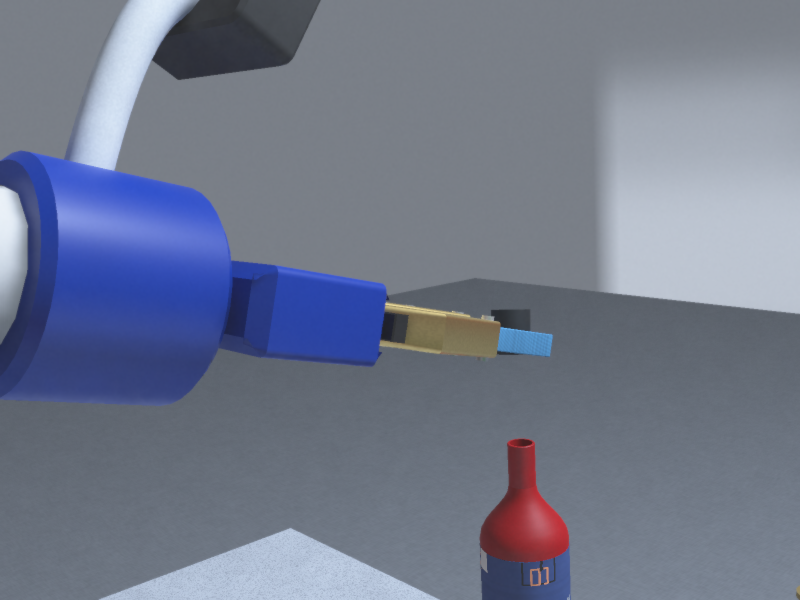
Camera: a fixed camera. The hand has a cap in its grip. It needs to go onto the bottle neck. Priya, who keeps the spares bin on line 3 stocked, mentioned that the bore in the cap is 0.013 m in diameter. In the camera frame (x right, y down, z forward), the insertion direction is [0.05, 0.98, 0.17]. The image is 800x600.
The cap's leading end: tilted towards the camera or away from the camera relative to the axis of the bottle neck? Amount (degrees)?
Towards, 11°

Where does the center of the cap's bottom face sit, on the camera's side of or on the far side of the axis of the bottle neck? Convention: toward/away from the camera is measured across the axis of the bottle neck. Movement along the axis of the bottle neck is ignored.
Camera's side

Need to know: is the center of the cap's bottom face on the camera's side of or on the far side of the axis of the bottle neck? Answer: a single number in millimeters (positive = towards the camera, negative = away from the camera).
10.5

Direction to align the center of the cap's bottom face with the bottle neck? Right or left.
Right

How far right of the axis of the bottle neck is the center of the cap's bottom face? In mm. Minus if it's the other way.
-2.9

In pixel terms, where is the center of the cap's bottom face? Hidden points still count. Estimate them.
[511, 353]

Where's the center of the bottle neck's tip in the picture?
[520, 442]

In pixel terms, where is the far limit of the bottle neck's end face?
[520, 438]

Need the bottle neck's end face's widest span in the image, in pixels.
28 px

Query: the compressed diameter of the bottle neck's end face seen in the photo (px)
9 px

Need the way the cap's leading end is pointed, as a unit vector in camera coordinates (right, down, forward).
[0.01, 1.00, -0.01]

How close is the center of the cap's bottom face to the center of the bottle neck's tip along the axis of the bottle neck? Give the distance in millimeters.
42.5 mm

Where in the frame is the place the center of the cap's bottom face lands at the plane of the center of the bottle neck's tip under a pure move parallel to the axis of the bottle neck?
[514, 450]

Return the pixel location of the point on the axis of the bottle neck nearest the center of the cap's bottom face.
[517, 348]
